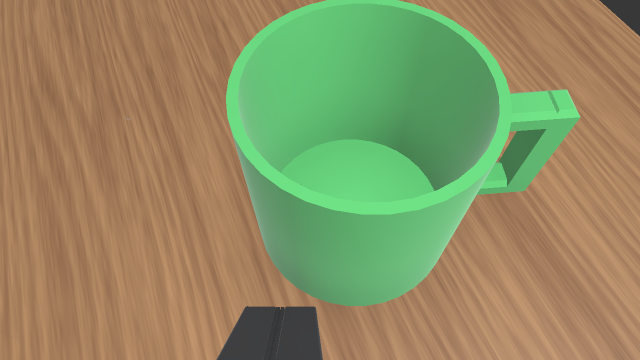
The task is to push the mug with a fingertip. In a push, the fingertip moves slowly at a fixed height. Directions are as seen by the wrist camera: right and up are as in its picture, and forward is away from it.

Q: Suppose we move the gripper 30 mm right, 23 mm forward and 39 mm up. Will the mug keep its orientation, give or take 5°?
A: No

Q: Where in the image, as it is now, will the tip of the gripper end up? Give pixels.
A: (387, 173)

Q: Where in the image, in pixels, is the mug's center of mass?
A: (372, 172)
